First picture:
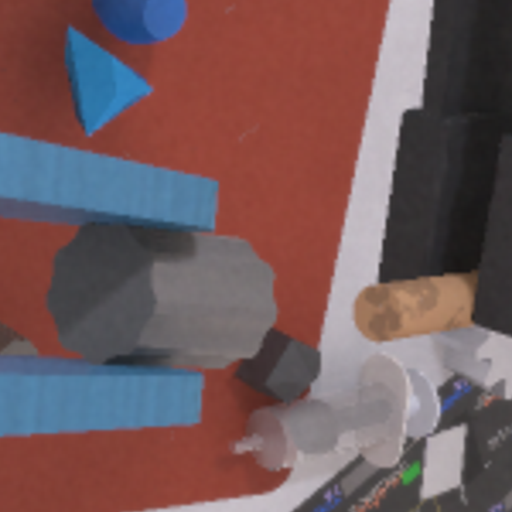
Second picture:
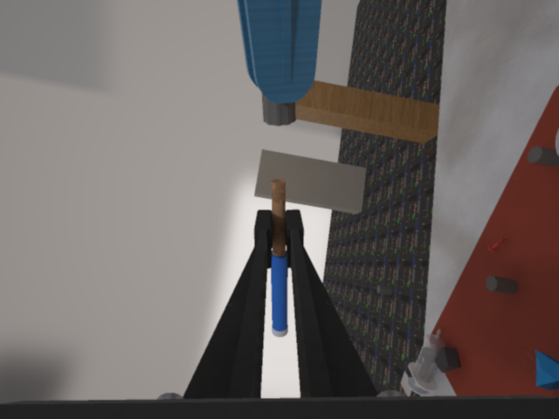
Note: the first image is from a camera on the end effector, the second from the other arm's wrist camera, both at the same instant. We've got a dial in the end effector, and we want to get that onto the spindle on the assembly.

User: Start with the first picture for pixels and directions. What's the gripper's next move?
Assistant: Tilt the dial's rear end 7° toward the bottom of the picture and 5° further from the camera, pivoting on its leading end. Shift the dial 3.7 mm toward the bottom of the picture and 0.7 mm further from the camera. Then push it straight on.
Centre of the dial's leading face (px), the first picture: (224, 302)
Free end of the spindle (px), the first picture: (377, 313)
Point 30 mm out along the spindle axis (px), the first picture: (218, 337)
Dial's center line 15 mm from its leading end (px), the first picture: (136, 295)
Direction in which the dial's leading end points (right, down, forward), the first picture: [0.65, 0.06, 0.75]
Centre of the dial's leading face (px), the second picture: (279, 120)
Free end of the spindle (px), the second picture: (278, 181)
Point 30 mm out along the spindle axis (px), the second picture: (277, 117)
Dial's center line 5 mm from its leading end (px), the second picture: (279, 109)
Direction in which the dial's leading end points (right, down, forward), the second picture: [0.03, 0.84, 0.55]
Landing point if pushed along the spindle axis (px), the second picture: (280, 183)
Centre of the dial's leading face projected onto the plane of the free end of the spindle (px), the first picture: (377, 282)

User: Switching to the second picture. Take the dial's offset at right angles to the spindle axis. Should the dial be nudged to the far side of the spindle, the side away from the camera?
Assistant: Yes

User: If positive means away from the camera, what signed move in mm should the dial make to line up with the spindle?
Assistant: +3.7 mm
